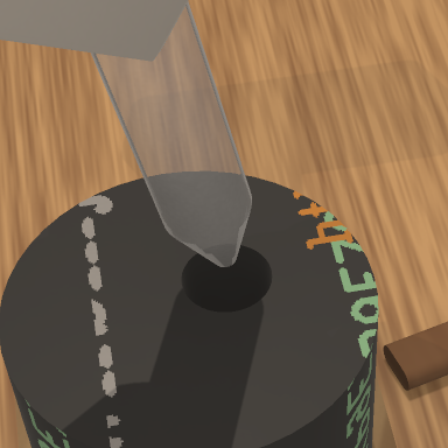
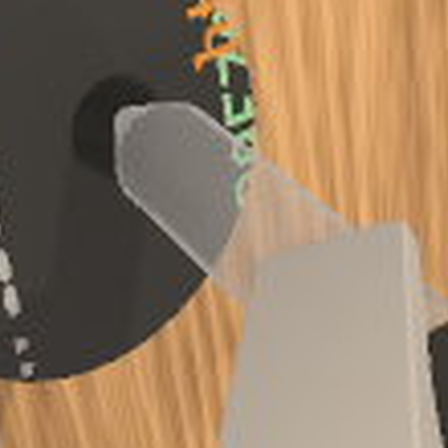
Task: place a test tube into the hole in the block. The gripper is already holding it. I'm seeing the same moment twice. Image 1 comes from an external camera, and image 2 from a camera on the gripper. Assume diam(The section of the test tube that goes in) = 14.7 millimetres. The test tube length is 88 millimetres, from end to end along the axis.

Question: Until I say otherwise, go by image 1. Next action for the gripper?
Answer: Swing the test tube's rear end 10.0° right and 3.4° to the far side, pivoting on its tip. Shift the test tube 2 mm to the near side. Then slide it straight in.
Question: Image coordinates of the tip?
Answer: (225, 258)
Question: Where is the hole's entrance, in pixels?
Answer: (226, 277)
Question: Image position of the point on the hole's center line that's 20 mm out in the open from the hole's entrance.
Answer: (218, 190)
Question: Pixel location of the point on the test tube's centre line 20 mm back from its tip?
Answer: (195, 178)
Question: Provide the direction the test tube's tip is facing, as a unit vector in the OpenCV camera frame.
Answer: [0.21, 0.51, 0.84]
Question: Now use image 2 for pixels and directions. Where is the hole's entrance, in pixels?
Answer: (116, 126)
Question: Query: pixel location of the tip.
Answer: (126, 119)
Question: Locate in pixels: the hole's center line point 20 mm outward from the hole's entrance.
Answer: (201, 167)
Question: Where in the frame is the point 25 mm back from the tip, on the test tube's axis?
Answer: (208, 191)
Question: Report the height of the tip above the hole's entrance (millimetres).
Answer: 3 mm
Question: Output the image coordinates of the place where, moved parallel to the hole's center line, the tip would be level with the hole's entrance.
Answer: (116, 114)
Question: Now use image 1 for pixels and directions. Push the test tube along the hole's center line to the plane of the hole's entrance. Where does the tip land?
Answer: (226, 269)
